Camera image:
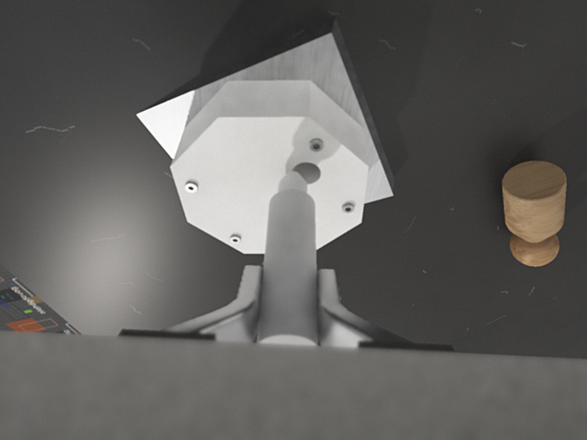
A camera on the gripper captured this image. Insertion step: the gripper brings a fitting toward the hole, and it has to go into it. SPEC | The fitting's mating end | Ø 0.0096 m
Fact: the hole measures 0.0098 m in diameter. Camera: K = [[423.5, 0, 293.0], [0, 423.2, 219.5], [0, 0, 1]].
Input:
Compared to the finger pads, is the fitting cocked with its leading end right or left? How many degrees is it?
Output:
Left, 1°
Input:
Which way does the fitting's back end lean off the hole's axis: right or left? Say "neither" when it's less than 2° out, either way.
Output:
neither
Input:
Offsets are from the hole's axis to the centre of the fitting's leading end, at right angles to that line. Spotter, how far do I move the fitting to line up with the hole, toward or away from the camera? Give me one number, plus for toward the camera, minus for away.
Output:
+2 mm
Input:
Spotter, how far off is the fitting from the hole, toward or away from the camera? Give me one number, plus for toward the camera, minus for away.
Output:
-2 mm
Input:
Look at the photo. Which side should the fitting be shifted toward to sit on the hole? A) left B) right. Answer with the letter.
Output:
B
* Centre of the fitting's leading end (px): [293, 177]
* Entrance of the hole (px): [306, 173]
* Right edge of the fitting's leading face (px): [300, 177]
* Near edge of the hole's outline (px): [306, 162]
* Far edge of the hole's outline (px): [305, 184]
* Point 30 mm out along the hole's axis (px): [305, 244]
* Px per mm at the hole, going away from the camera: 2.3
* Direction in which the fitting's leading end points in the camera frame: [0.02, -0.74, 0.67]
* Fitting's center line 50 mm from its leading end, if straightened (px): [286, 309]
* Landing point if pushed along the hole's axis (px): [293, 176]
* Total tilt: 1°
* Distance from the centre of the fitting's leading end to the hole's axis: 5 mm
